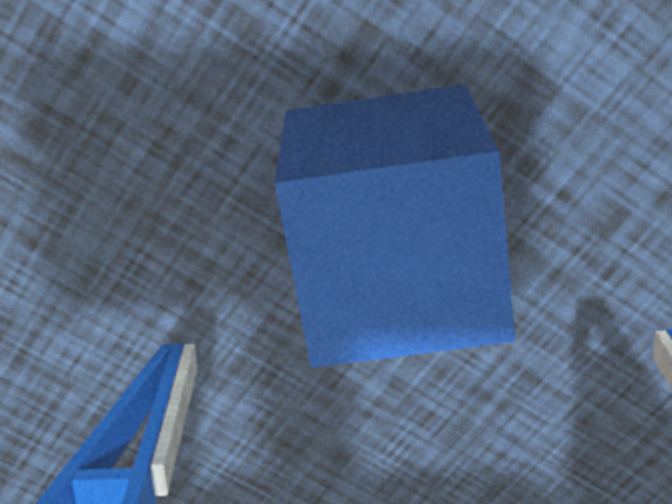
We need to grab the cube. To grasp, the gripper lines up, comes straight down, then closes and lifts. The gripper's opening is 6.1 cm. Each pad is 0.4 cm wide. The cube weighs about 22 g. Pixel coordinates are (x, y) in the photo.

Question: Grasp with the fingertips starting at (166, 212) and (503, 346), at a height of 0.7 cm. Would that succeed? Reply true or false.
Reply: false
